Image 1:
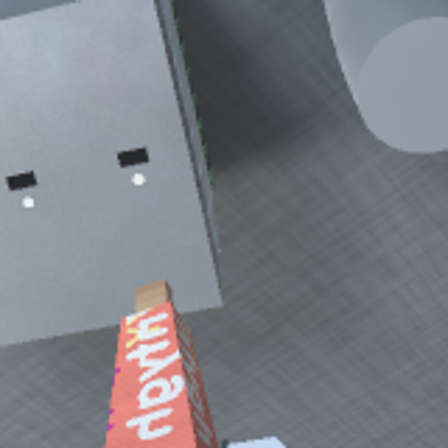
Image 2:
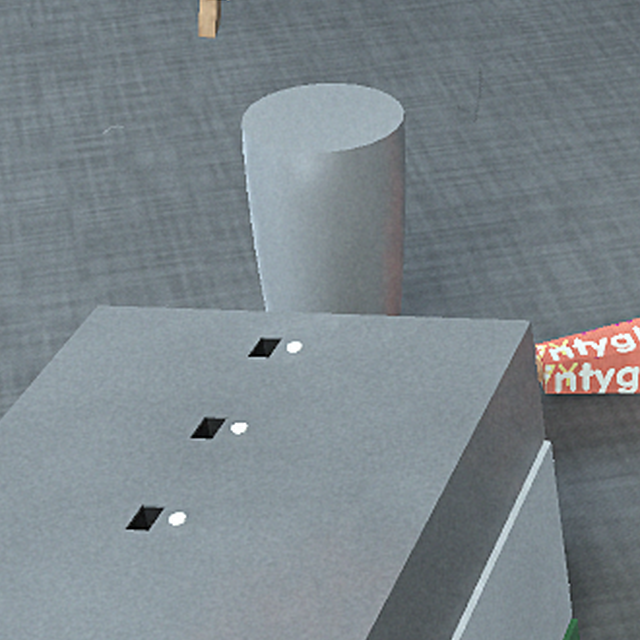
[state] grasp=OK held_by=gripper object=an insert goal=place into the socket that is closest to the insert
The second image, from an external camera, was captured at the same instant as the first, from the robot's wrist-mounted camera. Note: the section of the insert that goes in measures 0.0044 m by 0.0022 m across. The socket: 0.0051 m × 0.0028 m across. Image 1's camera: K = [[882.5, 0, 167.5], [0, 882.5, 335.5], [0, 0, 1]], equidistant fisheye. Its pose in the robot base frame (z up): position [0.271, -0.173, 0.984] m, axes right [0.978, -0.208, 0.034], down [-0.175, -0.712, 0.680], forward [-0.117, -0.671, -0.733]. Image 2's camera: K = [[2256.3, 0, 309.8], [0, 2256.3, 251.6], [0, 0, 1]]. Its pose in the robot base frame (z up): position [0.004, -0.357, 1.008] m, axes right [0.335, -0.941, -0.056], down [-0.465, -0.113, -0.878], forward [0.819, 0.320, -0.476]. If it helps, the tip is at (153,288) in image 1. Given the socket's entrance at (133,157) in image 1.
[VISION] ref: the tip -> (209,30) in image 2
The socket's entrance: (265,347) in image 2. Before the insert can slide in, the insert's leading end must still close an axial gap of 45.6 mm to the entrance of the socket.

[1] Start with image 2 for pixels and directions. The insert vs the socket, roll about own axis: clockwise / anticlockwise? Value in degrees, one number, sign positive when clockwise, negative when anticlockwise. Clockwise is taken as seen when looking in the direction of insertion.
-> -13
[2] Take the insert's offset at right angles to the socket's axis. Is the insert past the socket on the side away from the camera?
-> Yes
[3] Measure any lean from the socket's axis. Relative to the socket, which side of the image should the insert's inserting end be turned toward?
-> Right
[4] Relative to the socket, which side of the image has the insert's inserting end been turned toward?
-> Left
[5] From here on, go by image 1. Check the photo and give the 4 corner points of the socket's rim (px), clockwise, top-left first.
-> (117,153), (145,148), (148,161), (121,167)
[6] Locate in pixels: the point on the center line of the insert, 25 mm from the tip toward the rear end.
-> (164,443)
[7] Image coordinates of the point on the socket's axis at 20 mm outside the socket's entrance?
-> (130,211)
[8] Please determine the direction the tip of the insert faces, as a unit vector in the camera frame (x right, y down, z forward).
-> [-0.06, -0.75, 0.65]
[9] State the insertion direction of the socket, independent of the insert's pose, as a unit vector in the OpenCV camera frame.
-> [-0.01, -0.60, 0.80]
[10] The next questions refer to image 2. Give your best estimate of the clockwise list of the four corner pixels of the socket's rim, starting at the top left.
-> (262,337), (281,338), (268,356), (249,355)
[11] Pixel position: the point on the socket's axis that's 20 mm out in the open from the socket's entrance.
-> (241,218)
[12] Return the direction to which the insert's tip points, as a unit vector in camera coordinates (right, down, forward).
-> [-0.05, 0.86, 0.51]
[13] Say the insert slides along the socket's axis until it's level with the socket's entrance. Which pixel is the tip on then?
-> (265,332)
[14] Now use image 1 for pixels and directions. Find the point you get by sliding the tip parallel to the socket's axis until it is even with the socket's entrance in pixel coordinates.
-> (153,145)
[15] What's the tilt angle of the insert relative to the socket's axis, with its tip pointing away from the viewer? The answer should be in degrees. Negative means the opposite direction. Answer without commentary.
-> -12
